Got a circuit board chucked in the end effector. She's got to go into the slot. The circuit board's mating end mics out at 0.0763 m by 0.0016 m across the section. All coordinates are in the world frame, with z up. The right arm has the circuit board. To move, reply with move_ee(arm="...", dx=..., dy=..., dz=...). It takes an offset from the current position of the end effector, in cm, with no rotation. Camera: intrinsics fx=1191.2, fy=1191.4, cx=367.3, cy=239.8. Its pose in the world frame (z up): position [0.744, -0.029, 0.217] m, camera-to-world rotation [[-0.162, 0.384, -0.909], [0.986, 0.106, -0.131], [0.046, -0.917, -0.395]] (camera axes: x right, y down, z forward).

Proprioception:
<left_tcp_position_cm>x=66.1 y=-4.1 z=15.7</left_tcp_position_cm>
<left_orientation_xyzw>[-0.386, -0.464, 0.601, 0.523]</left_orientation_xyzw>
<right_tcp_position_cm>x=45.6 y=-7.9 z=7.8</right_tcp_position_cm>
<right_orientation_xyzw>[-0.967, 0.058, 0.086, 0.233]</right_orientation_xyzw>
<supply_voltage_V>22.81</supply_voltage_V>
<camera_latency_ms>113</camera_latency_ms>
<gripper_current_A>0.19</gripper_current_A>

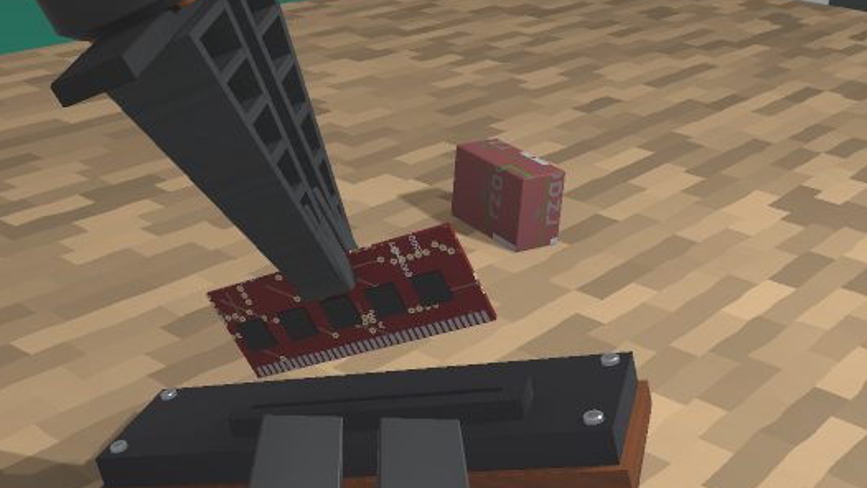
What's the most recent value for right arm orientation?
[-0.967, 0.058, 0.086, 0.233]

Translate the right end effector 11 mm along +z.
move_ee(arm="right", dx=0.0, dy=0.0, dz=1.1)
